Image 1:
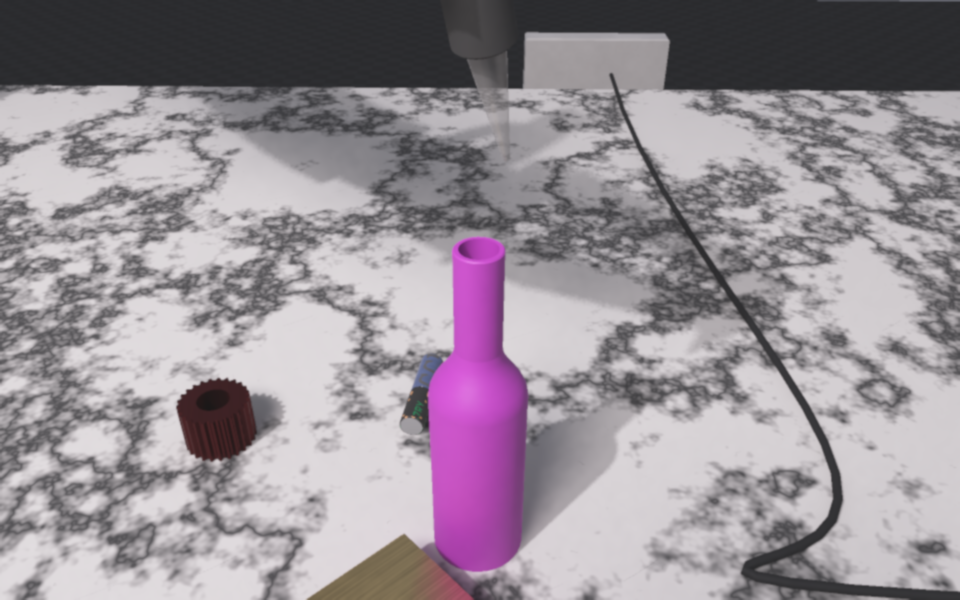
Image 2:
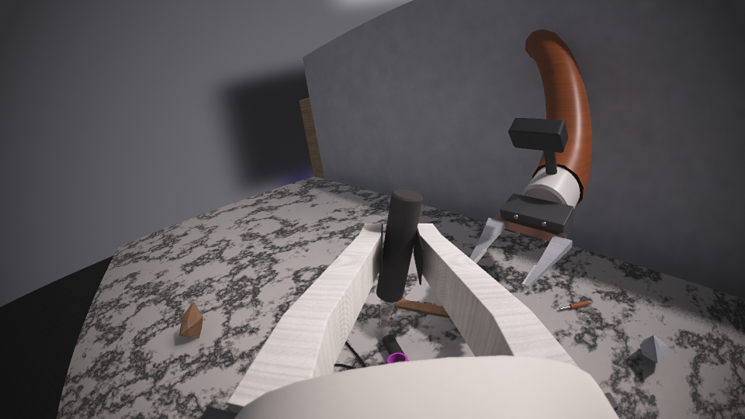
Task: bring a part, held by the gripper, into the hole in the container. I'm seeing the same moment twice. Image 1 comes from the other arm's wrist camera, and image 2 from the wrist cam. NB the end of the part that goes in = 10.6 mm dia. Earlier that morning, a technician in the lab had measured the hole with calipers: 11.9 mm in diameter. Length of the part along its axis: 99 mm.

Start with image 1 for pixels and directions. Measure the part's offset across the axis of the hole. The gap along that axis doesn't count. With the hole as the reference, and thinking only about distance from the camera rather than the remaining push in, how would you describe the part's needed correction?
Closer to the camera
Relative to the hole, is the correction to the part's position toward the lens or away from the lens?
Toward the lens
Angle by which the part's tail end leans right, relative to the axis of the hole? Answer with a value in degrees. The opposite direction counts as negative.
-10
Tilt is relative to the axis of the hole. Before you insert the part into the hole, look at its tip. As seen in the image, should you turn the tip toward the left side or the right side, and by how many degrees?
The left side, 10 degrees
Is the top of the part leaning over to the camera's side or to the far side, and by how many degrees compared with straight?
To the camera's side, 12 degrees.
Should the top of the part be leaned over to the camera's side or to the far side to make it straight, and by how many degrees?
To the far side, 12 degrees.
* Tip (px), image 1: [506, 158]
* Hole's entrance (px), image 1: [478, 249]
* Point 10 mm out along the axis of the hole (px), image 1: [478, 217]
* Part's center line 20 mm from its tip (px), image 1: [494, 94]
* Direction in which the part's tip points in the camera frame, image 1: [0.18, 0.69, 0.70]
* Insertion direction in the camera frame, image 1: [0.00, 0.83, 0.55]
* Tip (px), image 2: [381, 333]
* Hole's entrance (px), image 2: [397, 359]
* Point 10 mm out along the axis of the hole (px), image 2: [395, 351]
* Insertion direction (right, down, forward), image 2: [0.15, 0.92, 0.35]
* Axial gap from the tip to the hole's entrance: 26.1 mm
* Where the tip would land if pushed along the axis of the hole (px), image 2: [386, 357]
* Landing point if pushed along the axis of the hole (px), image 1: [504, 242]
